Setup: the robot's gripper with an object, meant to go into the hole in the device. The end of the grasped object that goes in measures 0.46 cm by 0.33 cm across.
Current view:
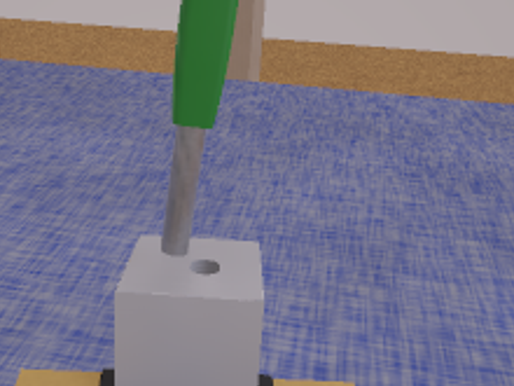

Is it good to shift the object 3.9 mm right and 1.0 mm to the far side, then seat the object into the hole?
No. Swing the object's rear end 6° left, pivoting on its leading end. Roll it 7° clockwise, as seen from its rear end. Then make that move, and guide it straight in.

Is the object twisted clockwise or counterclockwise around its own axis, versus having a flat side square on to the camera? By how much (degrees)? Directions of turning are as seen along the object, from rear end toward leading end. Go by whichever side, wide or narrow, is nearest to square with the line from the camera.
Unclear from this view: probably between 16° clockwise and 14° counterclockwise. A closer look or another angle would help.
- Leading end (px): x=174, y=249
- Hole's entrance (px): x=204, y=266
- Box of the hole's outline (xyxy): [189, 259, 219, 274]
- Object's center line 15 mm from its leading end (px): x=191, y=128
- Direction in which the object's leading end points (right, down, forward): [-0.14, 0.94, 0.31]
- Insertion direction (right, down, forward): [-0.04, 0.95, 0.30]
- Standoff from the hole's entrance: 2.5 mm
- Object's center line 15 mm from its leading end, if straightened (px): x=178, y=127
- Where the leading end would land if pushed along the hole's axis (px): x=173, y=268
